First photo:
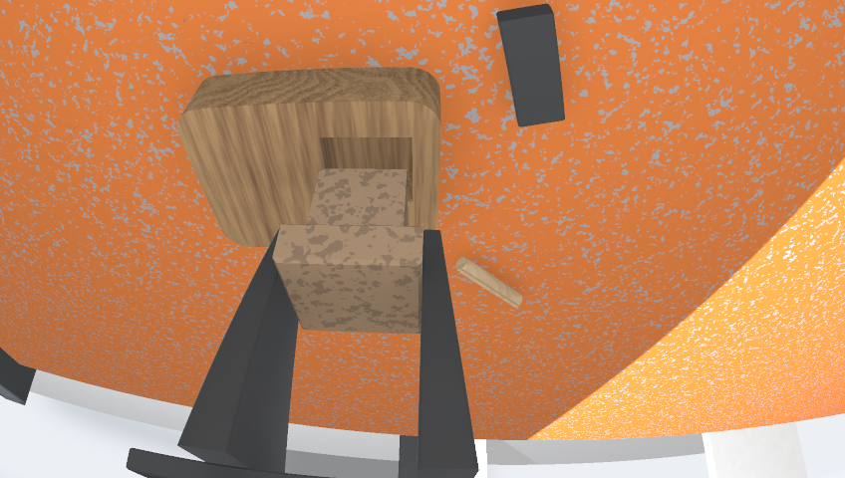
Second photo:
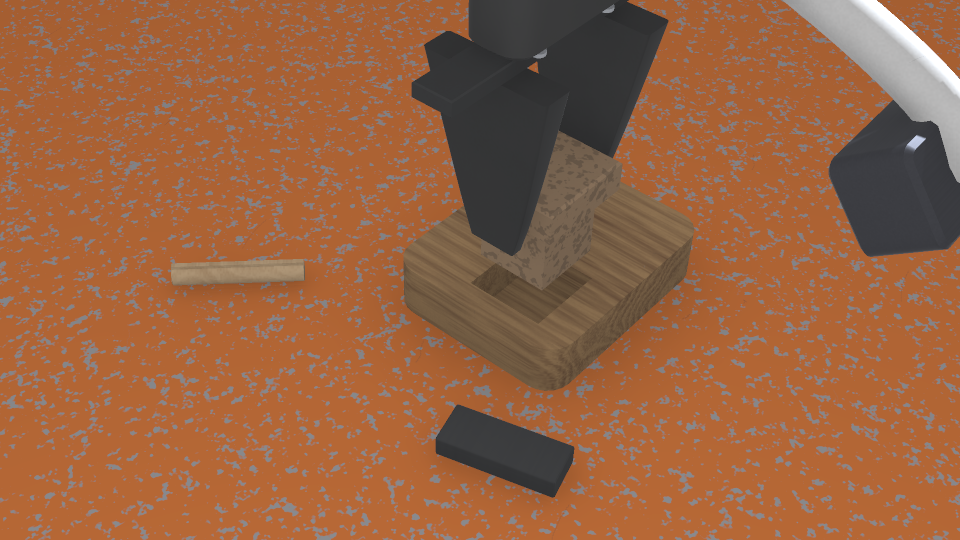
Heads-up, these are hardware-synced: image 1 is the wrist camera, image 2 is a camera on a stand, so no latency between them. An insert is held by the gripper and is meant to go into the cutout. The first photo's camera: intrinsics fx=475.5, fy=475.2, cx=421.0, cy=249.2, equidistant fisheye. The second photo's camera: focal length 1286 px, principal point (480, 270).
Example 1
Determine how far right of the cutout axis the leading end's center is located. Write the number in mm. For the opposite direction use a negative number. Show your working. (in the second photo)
Leading end at (535, 254), cutout at (531, 280)
Gap along the axis ≈ 14.3 mm
Pushed straight in, it lands at (533, 283)
Its miss has a component of 2.4 px right
Scale that way ≈ 2.73 px/mm
Offset = 2.4 / 2.73 = 0.9 mm
Final answer: 0.9
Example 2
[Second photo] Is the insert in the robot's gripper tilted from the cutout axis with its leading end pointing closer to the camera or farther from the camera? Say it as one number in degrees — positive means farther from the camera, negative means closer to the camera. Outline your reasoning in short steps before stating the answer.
Leading end at (535, 254)
20 mm back along its center line: (538, 212)
If it were straight, that would be at (538, 212)
The difference has a component of 0.1 px closer to the camera
At about 1.86 px/mm, that's 0.1 / 1.86 = 0.1 mm
Its back end leans asin(0.1 / 20) = 0° that way
Final answer: 0
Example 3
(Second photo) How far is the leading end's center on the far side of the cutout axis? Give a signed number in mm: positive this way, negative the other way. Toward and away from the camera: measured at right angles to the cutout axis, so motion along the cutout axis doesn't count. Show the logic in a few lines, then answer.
The second photo: leading end at (535, 254), cutout at (531, 280)
The first photo: leading end at (366, 196), cutout at (368, 171)
Let g be the gap along the axis, d the offset away from the second photo's camera, and s the offset to the right in the second photo
s ≈ 0.9 mm
In the second photo it looks 9.3 mm out along the axis: 0.73 g + 0.68 d = 9.3
In the first photo it looks 0.6 mm across the axis (right is positive): -0.69 d - 0.72 s = 0.6
Solving: g = 14.4 mm, d = -1.8 mm
Final answer: -1.8
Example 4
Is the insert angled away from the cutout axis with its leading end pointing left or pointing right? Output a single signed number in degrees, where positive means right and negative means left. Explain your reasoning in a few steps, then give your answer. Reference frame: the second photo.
Leading end at (535, 254)
20 mm back along its center line: (538, 212)
If it were straight, that would be at (538, 212)
The difference has a component of 0.1 px right
At about 2.88 px/mm, that's 0.1 / 2.88 = 0.0 mm
Its back end leans asin(0.0 / 20) = 0° that way
Final answer: 0
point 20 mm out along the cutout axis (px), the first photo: (362, 212)
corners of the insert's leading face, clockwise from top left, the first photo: (324, 169), (403, 169), (405, 221), (334, 220)
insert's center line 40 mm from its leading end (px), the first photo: (354, 298)
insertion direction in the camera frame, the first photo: [0.02, -0.80, 0.60]
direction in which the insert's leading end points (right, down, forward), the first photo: [0.02, -0.79, 0.61]
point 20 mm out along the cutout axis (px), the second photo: (534, 239)
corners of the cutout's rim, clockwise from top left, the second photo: (470, 282), (524, 240), (591, 278), (538, 323)
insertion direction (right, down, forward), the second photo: [-0.02, 0.73, 0.68]
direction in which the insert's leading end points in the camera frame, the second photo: [-0.02, 0.73, 0.68]
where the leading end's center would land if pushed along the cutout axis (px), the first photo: (370, 167)
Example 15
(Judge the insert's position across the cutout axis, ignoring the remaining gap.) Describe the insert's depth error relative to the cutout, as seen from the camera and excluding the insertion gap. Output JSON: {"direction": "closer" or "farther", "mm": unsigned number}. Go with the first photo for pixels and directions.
{"direction": "closer", "mm": 1.8}
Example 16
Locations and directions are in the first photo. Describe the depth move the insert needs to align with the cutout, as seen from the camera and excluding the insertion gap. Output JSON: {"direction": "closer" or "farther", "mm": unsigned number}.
{"direction": "farther", "mm": 1.8}
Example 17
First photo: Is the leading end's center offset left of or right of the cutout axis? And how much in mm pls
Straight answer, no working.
right, 0.6 mm
